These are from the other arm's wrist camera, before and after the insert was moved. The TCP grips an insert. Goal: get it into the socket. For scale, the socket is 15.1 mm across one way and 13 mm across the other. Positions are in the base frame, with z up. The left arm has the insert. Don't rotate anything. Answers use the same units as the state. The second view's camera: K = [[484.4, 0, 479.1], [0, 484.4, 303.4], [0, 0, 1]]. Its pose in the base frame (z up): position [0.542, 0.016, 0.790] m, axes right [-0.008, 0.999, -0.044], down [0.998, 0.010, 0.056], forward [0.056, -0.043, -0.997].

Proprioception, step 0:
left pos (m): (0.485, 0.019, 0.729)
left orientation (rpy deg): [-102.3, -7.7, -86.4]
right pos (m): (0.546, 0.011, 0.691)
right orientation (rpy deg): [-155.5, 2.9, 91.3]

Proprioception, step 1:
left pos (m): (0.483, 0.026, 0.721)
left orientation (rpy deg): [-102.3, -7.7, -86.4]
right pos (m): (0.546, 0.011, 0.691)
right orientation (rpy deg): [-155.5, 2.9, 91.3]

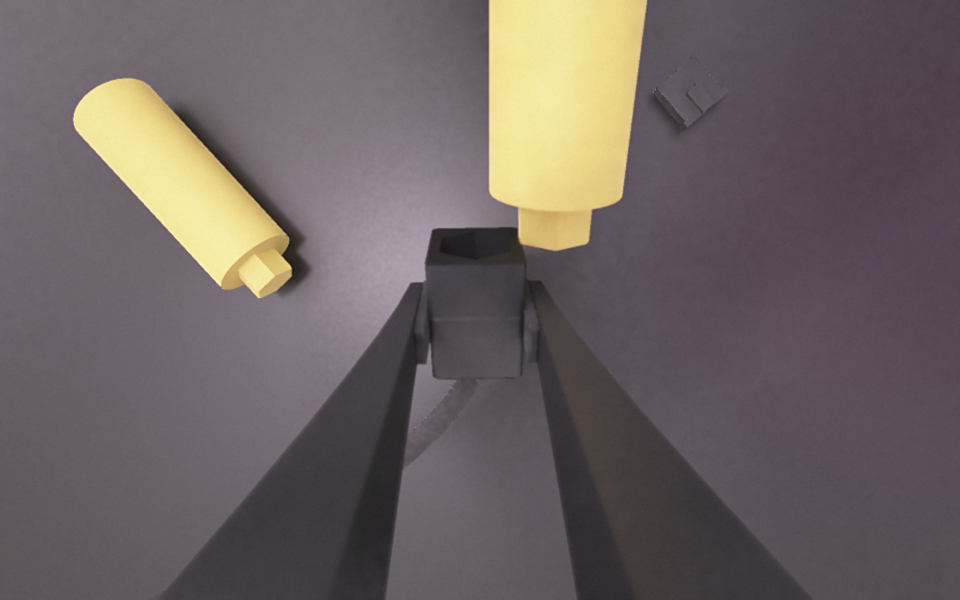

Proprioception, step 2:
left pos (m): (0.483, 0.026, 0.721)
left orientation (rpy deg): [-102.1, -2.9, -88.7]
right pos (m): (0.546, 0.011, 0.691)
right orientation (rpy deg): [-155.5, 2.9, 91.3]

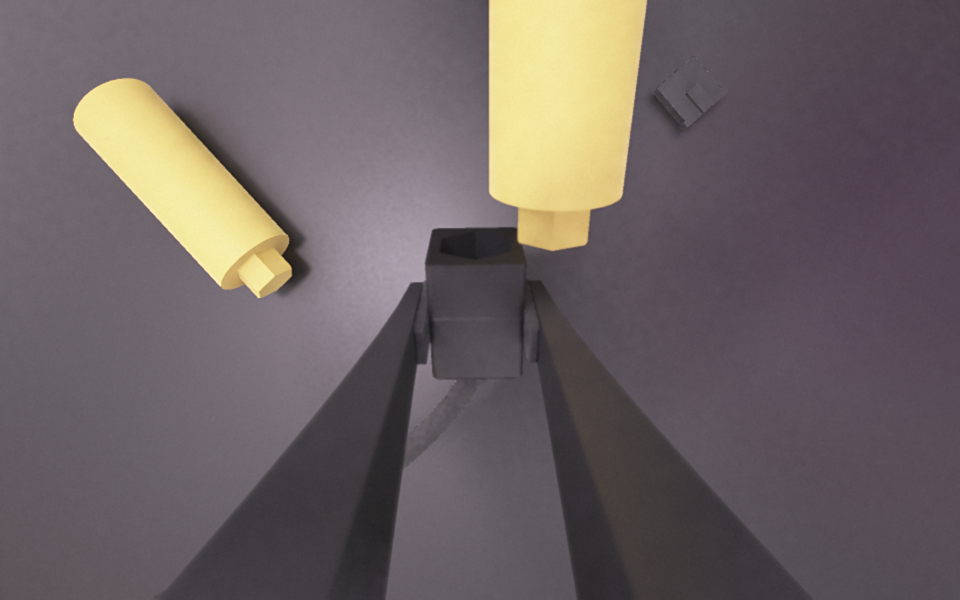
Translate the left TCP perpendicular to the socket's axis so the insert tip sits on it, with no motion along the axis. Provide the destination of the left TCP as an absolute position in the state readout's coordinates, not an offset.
(0.484, 0.012, 0.724)
